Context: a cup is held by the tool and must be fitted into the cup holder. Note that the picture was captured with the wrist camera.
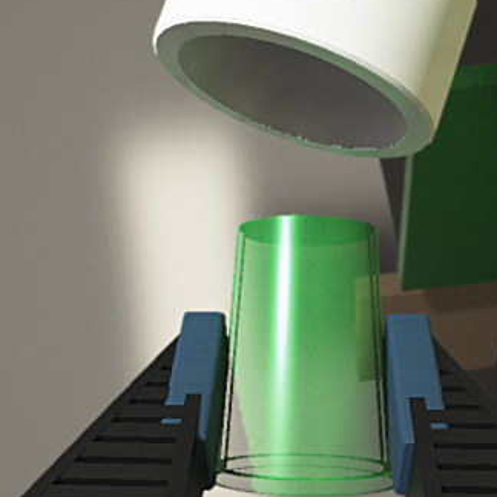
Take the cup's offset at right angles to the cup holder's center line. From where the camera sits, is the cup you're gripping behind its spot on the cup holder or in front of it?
Behind

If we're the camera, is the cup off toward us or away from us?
away from us

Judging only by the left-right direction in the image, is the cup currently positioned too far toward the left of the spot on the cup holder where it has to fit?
No

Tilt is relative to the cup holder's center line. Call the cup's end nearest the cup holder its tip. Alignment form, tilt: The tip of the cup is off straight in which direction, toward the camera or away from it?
The tip is off straight by 2° away from the camera.

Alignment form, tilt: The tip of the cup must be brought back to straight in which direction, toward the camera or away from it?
The tip must be brought back 2° toward the camera.

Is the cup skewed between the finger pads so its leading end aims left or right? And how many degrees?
0 degrees

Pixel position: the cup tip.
(306, 229)

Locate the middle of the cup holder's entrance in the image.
(291, 99)

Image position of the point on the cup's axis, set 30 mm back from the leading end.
(304, 416)

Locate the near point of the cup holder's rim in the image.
(300, 51)

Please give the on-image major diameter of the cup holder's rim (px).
242 px

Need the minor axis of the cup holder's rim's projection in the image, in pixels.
83 px

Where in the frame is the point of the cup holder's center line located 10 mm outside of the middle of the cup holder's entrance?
(264, 176)

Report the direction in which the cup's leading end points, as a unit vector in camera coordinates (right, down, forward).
[0.02, -0.99, 0.15]

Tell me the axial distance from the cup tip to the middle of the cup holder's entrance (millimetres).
9 mm

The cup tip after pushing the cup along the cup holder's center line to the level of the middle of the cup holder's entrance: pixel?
(322, 181)

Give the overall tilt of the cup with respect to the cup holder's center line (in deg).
18 degrees
